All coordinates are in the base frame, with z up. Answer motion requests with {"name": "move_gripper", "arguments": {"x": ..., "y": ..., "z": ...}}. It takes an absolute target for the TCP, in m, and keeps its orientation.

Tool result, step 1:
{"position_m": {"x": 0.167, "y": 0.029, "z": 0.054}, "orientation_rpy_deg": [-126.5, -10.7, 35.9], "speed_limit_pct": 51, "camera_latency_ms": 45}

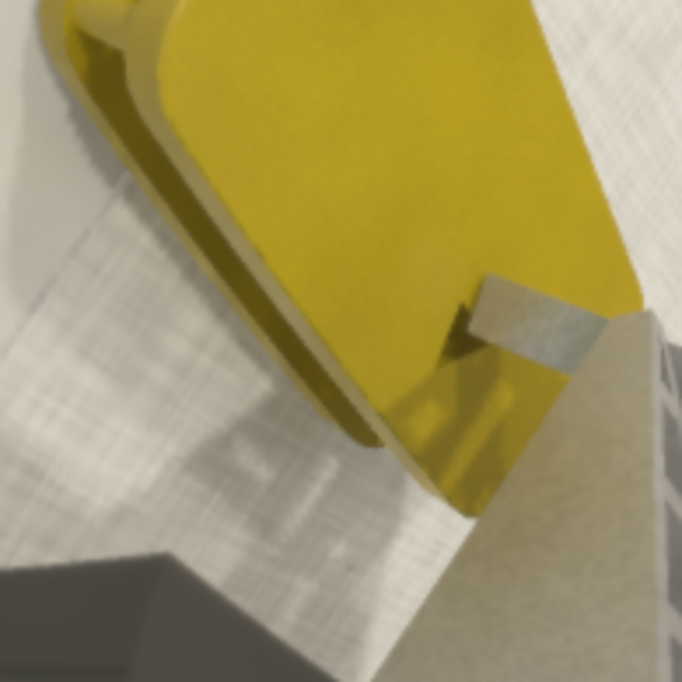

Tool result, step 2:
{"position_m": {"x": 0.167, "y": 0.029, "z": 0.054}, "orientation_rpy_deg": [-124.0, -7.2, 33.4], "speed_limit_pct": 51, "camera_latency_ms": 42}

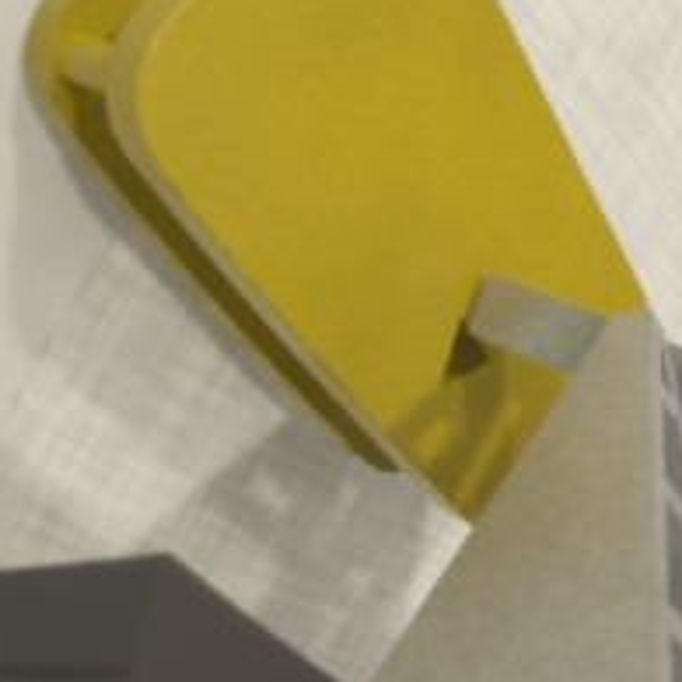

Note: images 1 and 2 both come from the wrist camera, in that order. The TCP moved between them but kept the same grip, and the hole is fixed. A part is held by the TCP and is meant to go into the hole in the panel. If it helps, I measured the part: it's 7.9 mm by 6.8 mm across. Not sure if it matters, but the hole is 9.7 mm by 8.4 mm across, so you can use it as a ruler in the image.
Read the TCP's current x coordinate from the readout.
0.167
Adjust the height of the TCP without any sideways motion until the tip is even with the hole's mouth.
{"name": "move_gripper", "arguments": {"x": 0.167, "y": 0.029, "z": 0.053}}
